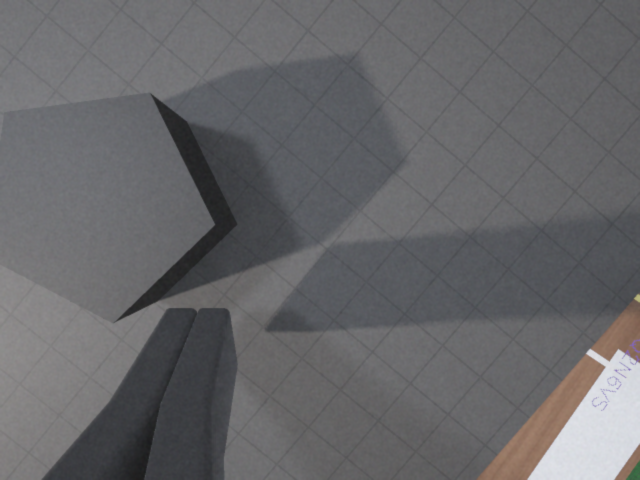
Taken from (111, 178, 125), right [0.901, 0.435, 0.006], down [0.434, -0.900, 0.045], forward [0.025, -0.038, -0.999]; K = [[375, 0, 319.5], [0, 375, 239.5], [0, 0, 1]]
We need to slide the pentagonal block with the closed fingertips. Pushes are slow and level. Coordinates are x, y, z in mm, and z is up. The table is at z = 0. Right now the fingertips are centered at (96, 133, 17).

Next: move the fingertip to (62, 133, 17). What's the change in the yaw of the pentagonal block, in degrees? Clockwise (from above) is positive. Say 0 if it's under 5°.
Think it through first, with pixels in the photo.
The push goes from (203, 339) to (95, 288).
In the photo, it goes mostly left.
The center of mass is at (121, 205). Projected to the push's height, it's at (114, 204).
The push's line passes below the center of mass.
Pushing left, below the center of mass, turns it clockwise.
Answer: 35
